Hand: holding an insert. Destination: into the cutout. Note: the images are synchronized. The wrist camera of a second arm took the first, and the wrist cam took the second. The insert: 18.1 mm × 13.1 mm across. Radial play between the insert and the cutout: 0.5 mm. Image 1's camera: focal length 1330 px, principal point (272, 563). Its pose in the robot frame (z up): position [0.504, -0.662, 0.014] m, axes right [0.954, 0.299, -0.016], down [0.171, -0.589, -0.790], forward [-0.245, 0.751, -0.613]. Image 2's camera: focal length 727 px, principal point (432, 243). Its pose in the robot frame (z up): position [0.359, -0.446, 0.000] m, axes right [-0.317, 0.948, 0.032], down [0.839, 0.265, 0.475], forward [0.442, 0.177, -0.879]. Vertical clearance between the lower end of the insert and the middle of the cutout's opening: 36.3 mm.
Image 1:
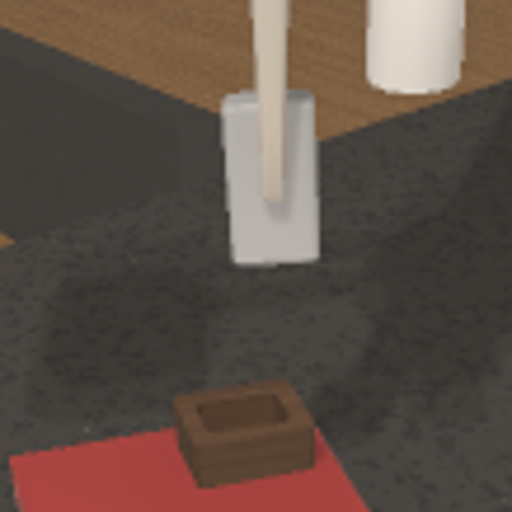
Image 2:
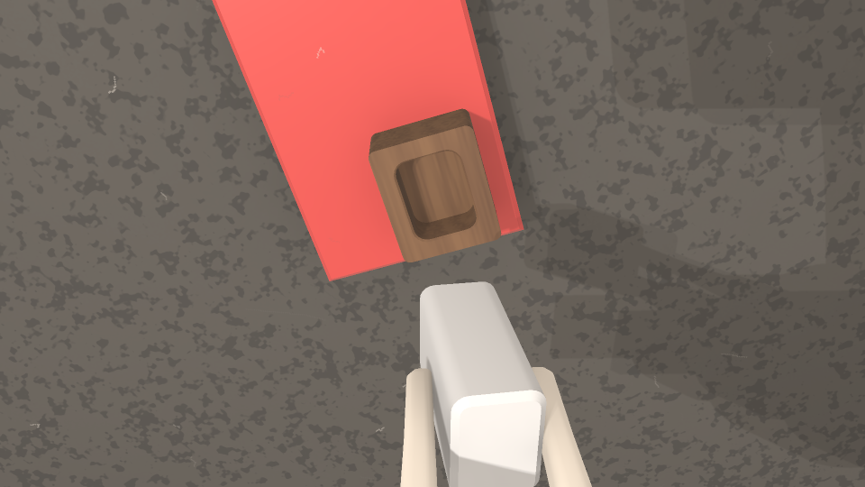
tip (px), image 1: (276, 255)
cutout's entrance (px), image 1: (243, 411)
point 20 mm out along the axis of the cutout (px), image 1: (240, 331)
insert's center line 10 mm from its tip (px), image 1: (273, 208)
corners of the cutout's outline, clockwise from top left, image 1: (193, 403), (274, 389), (293, 420), (210, 434)
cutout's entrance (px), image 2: (436, 197)
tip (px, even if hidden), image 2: (456, 325)
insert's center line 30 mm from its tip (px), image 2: (495, 441)
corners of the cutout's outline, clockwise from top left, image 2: (392, 166), (456, 148), (479, 226), (418, 243)
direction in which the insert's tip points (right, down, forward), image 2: [-0.15, -0.43, 0.89]
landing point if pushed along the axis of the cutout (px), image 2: (446, 230)
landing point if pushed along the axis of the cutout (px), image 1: (278, 405)

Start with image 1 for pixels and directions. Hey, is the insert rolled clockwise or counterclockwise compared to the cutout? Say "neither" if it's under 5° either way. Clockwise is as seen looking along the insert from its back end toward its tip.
clockwise

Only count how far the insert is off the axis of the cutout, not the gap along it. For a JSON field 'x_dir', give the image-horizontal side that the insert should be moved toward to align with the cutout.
left

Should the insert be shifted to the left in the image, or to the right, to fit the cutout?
It should be shifted to the left.

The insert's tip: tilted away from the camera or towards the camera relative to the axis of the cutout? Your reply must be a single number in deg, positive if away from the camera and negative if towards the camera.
-7

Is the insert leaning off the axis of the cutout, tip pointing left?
no

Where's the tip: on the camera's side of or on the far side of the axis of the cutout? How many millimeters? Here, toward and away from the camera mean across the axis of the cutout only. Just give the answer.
far side, 2 mm

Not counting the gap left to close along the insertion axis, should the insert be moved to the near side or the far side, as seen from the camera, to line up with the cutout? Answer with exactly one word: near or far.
near

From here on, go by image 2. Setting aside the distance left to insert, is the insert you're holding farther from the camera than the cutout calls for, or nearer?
Farther

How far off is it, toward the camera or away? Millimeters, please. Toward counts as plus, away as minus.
-8 mm
